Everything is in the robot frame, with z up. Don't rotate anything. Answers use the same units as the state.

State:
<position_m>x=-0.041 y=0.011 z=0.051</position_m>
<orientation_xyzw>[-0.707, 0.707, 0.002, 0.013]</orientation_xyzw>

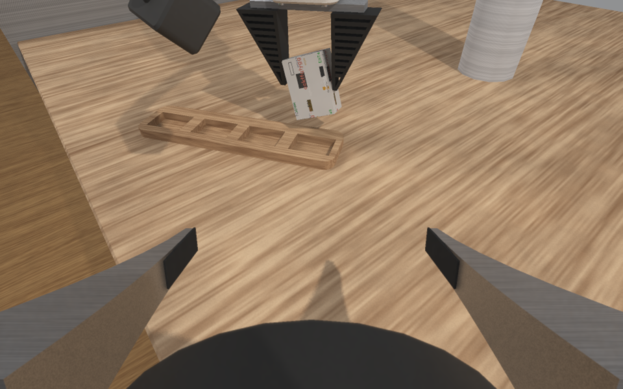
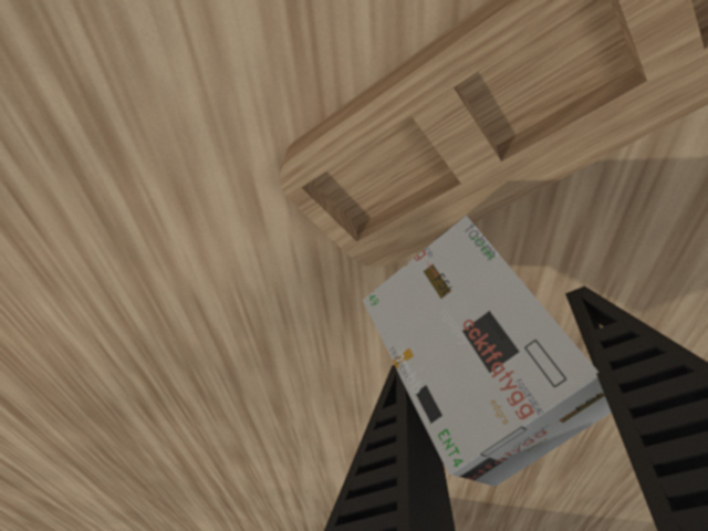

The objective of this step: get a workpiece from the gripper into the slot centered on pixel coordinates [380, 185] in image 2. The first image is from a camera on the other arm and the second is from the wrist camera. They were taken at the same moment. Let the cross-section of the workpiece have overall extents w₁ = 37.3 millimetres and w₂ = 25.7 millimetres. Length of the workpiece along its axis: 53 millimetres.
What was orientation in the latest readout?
[-0.707, 0.707, 0.002, 0.013]
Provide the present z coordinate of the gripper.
0.051 m
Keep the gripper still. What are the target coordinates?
x=-0.041 y=0.011 z=0.051
